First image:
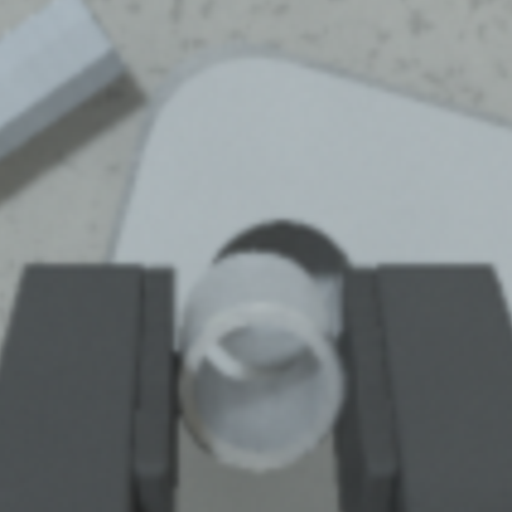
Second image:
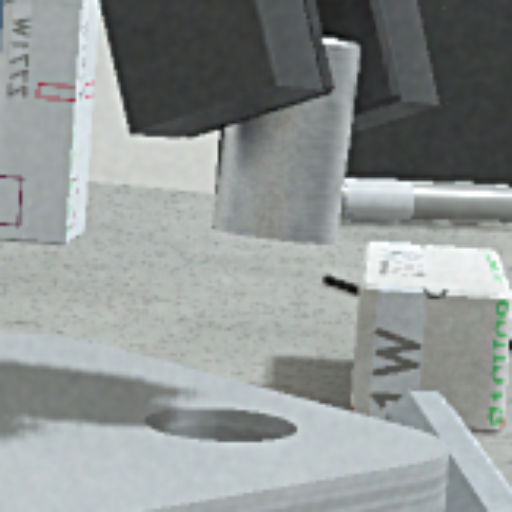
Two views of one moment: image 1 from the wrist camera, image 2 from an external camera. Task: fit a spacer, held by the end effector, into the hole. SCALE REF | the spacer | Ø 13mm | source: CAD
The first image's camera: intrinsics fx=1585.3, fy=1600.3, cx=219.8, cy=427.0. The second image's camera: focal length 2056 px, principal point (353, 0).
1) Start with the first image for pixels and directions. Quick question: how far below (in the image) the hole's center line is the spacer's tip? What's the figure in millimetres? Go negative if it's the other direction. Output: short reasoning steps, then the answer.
Tip at (254, 325), hole at (280, 298)
Gap along the axis ≈ 19.3 mm
Pushed straight in, it lands at (236, 276)
Its miss has a component of 22.7 px up in the image
Scale that way ≈ 9.85 px/mm
Offset = 22.7 / 9.85 = 2.3 mm
So: -2.3
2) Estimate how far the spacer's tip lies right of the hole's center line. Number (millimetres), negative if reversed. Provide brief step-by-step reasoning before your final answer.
Tip at (254, 325), hole at (280, 298)
Gap along the axis ≈ 19.3 mm
Pushed straight in, it lands at (236, 276)
Its miss has a component of 43.8 px left
Scale that way ≈ 9.95 px/mm
Offset = 43.8 / 9.95 = 4.4 mm
So: -4.4
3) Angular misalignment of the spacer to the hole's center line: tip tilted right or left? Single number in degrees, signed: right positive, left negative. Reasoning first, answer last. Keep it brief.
Tip at (254, 325)
20 mm back along its center line: (259, 386)
If it were straight, that would be at (278, 393)
The difference has a component of 18.4 px left
At about 13.06 px/mm, that's 18.4 / 13.06 = 1.4 mm
Its tail end leans asin(1.4 / 20) = 4° that way, so its tip points right
So: 4
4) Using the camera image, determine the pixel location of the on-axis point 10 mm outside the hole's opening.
(291, 323)
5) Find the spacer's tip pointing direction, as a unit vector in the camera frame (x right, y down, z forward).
[0.00, -0.29, 0.96]
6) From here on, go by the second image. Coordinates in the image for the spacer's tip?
(274, 235)
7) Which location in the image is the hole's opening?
(221, 424)
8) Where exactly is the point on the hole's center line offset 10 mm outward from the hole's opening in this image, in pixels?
(227, 326)
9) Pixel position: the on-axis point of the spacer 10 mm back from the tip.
(286, 139)
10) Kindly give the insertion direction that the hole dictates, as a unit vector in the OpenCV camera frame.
[-0.07, 1.00, 0.01]
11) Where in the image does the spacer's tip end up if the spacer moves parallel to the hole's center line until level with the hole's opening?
(261, 421)
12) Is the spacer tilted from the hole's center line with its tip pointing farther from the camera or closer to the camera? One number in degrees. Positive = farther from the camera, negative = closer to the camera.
-3
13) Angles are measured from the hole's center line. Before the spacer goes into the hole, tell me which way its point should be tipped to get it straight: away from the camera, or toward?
Away
